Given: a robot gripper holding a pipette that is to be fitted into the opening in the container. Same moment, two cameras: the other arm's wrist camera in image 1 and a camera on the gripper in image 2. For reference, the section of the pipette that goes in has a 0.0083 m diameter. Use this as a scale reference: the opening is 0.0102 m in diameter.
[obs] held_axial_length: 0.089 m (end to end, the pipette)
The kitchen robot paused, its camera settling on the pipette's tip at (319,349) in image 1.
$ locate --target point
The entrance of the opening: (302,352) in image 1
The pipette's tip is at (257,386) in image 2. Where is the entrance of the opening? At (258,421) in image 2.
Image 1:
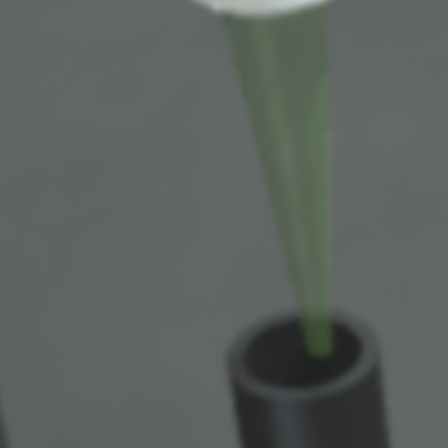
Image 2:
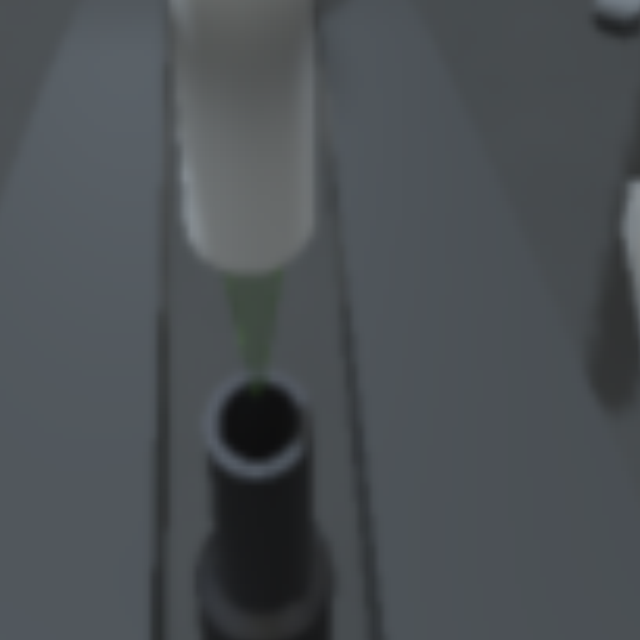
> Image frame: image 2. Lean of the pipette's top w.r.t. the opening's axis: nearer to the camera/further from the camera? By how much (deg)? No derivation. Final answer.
0 degrees
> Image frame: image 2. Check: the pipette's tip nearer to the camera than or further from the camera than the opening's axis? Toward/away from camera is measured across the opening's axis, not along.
further
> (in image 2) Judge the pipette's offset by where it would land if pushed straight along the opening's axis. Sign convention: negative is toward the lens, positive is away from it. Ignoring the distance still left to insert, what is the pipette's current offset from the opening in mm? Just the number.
3.1
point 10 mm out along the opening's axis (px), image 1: (289,253)
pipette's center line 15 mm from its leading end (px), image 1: (299,196)
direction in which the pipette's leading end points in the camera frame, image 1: [0.07, 0.78, 0.62]
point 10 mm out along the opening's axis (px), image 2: (256,377)
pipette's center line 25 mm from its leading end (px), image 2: (252,269)
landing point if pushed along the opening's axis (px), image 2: (257,396)
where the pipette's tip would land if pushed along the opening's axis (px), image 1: (322,369)
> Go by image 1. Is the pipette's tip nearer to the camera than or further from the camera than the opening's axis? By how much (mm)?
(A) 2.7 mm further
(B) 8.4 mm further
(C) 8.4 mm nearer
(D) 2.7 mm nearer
D
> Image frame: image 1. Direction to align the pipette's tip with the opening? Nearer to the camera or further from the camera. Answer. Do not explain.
further
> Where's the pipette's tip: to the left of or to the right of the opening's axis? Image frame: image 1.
right
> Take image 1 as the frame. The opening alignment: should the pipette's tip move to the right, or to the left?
left
